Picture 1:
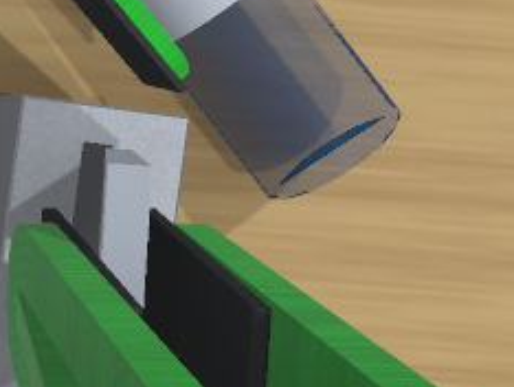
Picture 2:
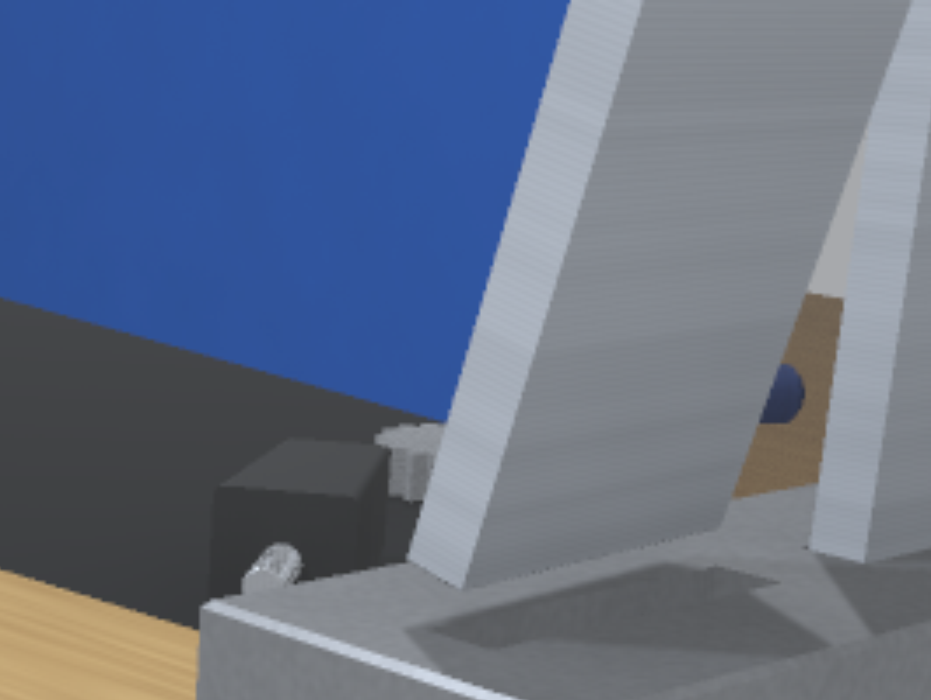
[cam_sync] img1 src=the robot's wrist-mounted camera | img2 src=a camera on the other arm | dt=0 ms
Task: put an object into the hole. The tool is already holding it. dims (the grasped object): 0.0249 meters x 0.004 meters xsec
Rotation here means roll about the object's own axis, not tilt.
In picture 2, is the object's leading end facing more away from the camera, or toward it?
Away

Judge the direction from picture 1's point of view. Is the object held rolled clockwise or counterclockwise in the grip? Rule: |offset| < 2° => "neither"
Clockwise

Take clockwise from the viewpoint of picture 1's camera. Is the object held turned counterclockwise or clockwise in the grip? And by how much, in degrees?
Clockwise, 4°

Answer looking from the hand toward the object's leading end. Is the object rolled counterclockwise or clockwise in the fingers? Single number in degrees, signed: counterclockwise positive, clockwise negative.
-4

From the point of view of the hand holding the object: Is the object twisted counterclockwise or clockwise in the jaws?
Clockwise
